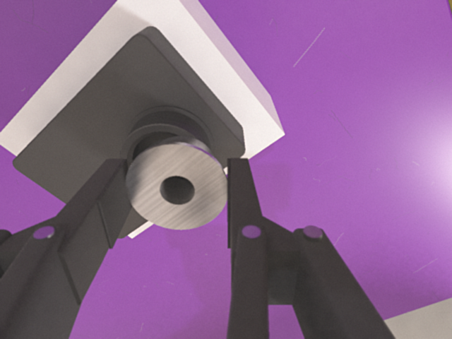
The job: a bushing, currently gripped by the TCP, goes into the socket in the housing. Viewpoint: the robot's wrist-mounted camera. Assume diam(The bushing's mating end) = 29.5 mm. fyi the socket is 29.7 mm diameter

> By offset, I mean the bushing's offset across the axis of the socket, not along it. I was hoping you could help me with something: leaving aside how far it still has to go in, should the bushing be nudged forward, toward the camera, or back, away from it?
back
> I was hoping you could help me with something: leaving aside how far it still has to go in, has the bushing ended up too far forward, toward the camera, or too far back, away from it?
forward
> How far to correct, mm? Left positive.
8 mm
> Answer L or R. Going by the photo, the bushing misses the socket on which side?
R
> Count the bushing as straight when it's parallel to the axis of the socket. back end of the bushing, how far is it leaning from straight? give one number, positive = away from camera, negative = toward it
-3°
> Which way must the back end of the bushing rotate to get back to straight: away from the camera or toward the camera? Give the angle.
Away from the camera, 3°
